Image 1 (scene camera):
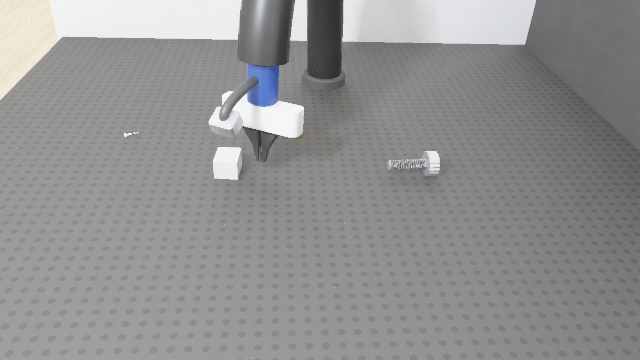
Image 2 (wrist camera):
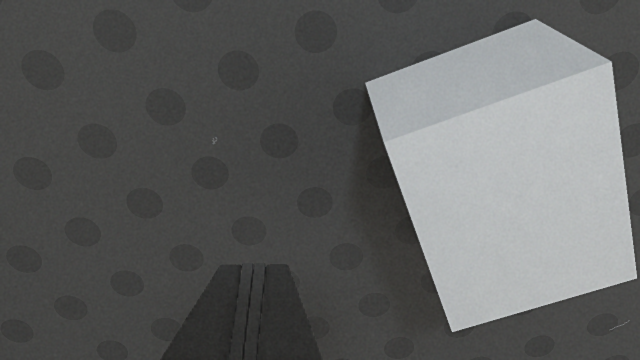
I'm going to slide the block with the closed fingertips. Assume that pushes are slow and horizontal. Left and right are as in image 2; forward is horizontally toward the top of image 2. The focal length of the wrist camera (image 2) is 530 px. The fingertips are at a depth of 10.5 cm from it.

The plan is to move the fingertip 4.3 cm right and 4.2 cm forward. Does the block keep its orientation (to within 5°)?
No.

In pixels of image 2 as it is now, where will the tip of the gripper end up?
[504, 66]

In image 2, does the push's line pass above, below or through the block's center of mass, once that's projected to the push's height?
Above it
